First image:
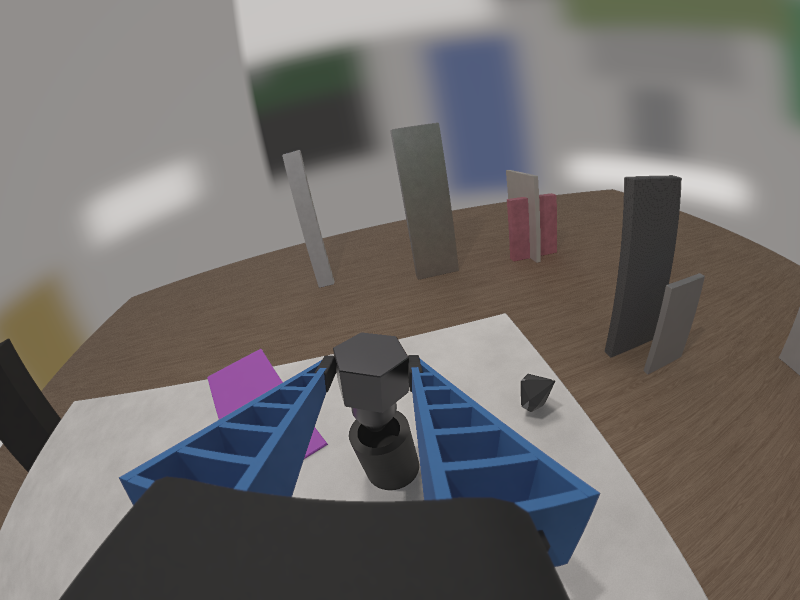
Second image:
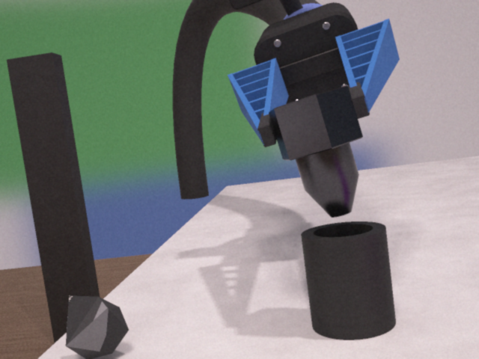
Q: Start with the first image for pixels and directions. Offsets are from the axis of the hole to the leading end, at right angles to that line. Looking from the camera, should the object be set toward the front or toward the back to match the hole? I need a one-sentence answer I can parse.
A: It should be set toward the back.
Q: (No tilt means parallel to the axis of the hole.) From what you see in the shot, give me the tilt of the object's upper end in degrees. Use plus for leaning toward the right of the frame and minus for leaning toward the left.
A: 9.8°
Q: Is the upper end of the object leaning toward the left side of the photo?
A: No
